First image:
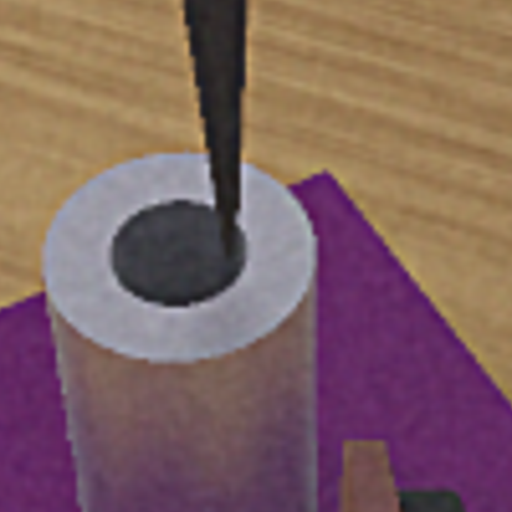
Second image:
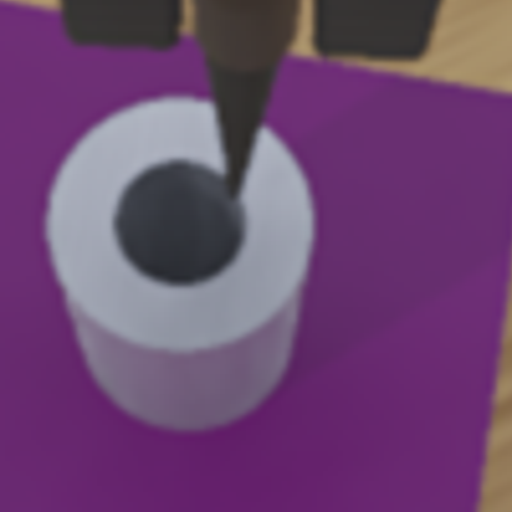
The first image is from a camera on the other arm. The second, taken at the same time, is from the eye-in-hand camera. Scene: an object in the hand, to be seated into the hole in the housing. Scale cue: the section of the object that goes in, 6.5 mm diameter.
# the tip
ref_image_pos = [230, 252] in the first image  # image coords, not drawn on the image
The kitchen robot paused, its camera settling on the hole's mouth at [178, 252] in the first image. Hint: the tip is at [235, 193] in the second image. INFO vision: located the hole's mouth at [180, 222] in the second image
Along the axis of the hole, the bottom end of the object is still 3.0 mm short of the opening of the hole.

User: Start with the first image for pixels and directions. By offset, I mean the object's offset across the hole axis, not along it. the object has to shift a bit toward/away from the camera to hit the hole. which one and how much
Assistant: away, 3.0 mm
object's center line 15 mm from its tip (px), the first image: [223, 139]
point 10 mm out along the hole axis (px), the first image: [172, 179]
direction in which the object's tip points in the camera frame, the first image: [0.06, 0.62, 0.78]
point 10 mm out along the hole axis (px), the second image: [178, 191]
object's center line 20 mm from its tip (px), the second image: [239, 123]
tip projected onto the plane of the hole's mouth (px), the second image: [234, 202]
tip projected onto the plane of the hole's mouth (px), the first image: [231, 274]
